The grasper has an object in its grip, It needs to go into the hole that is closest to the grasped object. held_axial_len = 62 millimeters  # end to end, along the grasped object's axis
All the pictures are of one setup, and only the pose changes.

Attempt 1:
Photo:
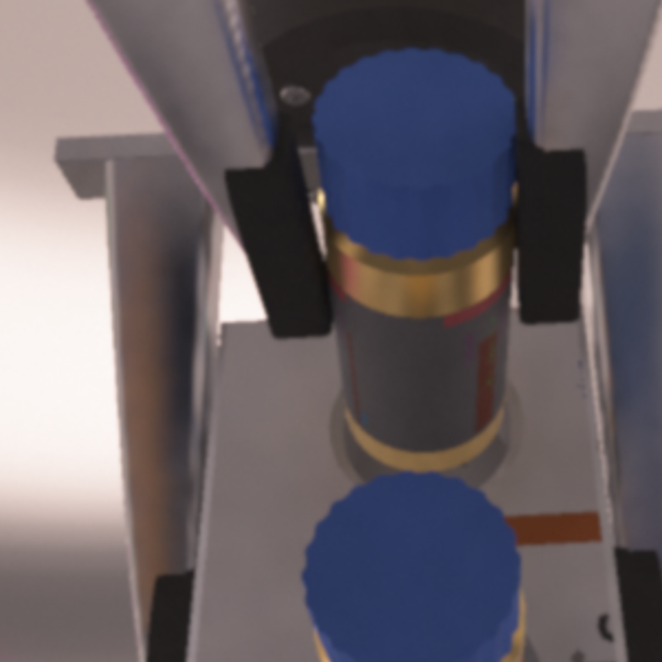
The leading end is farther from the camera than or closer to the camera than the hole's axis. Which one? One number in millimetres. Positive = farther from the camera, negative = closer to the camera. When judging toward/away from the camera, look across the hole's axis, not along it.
-0.2
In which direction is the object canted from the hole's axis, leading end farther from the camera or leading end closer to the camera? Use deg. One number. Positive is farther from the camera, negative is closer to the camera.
-1.9
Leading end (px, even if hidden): (425, 410)
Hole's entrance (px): (426, 422)

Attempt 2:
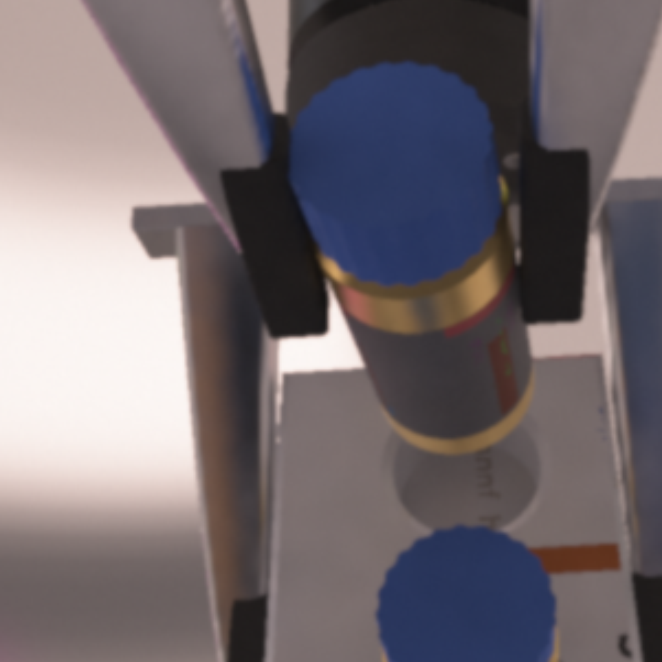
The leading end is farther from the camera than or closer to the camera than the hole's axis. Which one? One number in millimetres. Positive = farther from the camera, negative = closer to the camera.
-2.5
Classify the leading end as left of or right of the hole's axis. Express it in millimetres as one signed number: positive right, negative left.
-0.2
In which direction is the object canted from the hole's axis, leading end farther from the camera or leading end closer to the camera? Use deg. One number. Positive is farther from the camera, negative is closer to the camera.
4.2
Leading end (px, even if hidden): (458, 387)
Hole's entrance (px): (466, 463)

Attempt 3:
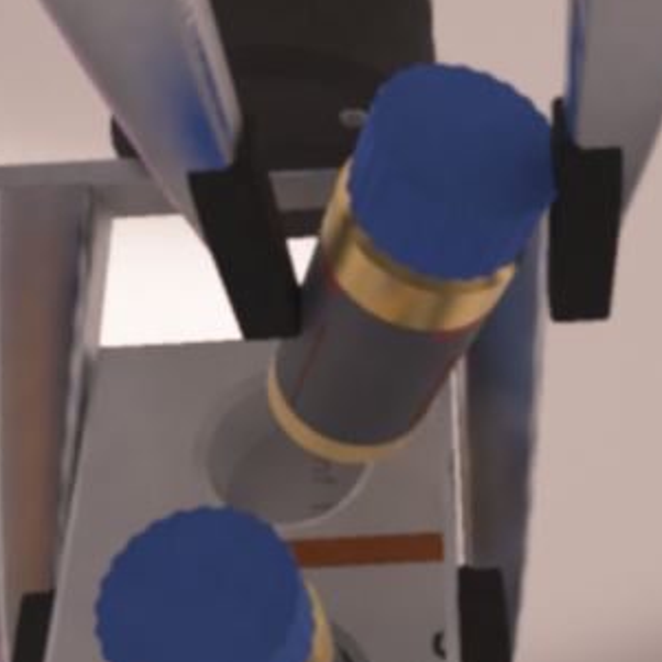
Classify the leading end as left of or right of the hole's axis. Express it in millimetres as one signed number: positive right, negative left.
11.3
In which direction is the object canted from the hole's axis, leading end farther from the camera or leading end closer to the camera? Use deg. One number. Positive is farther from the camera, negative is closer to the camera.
7.6
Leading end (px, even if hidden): (343, 397)
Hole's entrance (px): (286, 445)

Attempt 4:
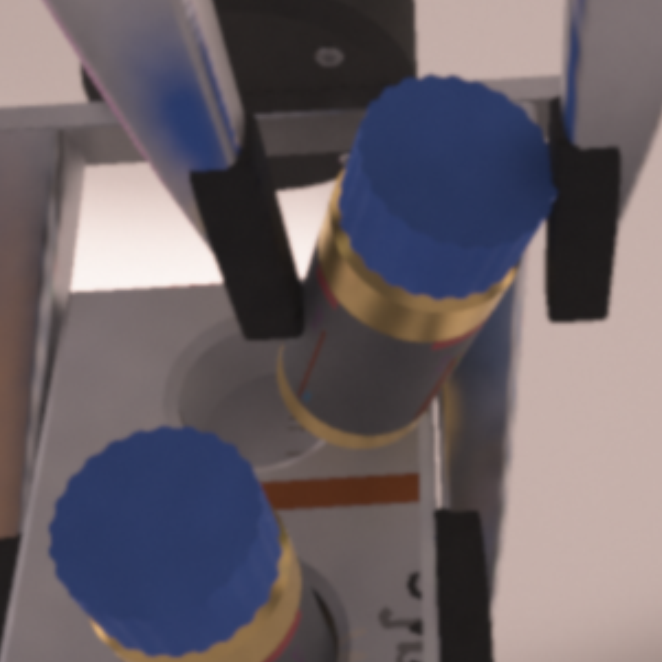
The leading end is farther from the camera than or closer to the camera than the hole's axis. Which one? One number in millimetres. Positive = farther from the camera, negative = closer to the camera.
-7.2
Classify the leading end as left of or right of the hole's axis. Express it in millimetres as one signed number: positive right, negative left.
15.0
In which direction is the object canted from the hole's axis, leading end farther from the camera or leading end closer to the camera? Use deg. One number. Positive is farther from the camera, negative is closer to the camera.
12.8
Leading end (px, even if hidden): (353, 380)
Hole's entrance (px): (259, 387)
